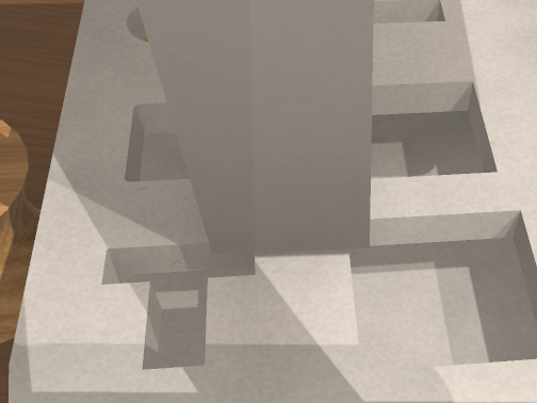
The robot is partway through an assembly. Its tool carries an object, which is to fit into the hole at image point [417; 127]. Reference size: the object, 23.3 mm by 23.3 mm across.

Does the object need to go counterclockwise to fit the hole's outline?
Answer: Yes
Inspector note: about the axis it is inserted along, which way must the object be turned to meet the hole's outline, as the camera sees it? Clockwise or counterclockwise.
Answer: counterclockwise
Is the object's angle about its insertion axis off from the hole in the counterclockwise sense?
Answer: No.
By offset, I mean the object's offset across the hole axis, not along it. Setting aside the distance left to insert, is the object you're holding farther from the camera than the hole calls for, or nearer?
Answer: Nearer
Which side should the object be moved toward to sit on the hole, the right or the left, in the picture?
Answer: right
